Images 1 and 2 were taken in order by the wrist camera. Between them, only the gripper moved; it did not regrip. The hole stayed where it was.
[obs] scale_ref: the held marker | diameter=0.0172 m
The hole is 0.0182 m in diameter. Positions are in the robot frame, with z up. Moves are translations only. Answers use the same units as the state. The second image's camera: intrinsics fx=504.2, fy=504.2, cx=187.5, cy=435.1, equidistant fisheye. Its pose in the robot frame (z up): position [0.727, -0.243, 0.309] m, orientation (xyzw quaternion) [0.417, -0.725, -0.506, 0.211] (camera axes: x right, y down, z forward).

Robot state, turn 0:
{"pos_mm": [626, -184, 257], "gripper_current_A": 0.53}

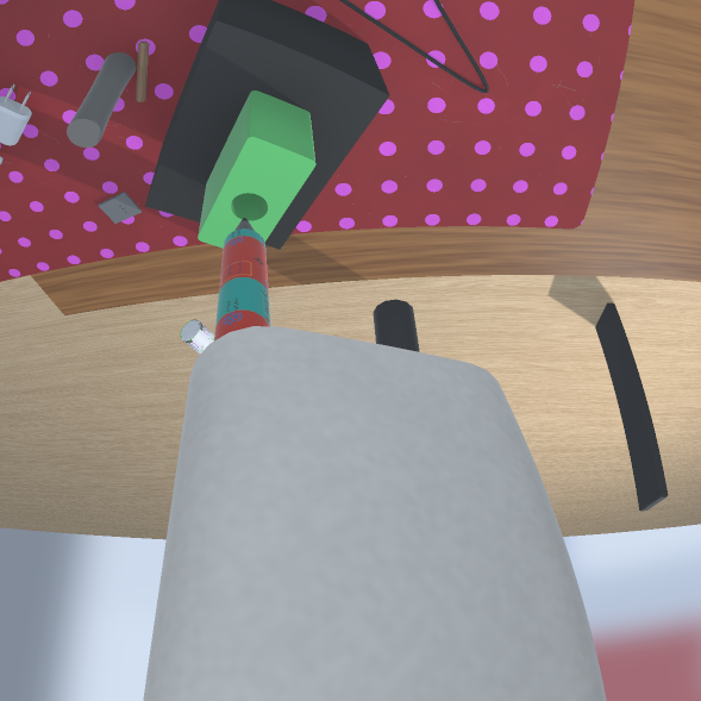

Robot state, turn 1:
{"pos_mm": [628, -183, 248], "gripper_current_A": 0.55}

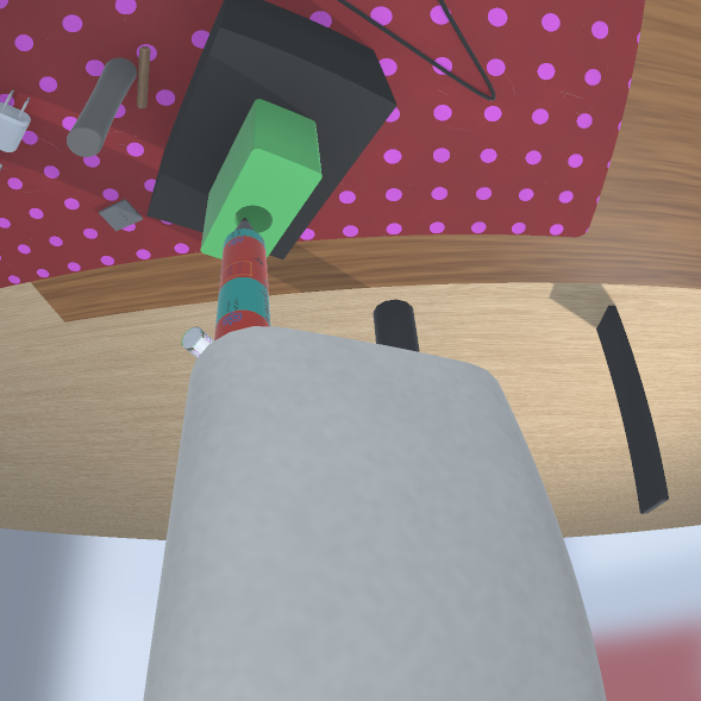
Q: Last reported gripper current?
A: 0.55 A

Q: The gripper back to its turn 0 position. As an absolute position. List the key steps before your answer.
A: Now at [628, -183, 248]
Move by [-2, -1, 9]
x: 628 - 2 = 626
y: -183 - 1 = -184
z: 248 + 9 = 257
Final answer: [626, -184, 257]

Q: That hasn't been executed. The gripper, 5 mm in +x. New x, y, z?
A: [633, -183, 248]
